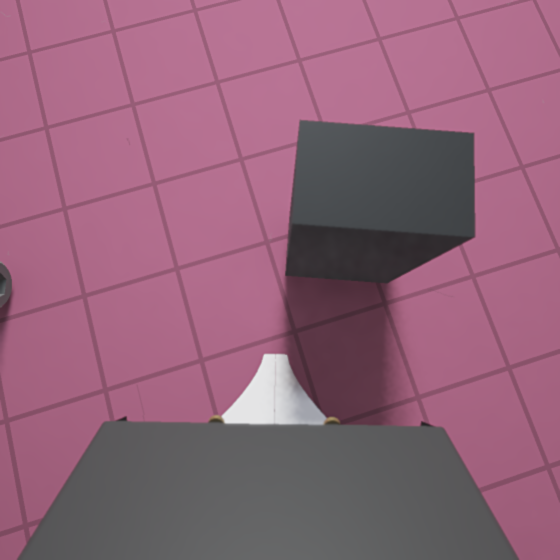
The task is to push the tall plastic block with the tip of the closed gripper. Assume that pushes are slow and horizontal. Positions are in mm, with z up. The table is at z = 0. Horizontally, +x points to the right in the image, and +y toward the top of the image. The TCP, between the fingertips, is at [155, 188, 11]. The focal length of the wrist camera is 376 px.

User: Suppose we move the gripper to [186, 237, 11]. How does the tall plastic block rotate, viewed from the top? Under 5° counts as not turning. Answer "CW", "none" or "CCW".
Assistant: none

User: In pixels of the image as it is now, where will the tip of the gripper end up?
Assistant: [339, 255]

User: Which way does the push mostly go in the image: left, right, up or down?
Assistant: up

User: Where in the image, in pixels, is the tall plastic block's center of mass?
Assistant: [354, 222]
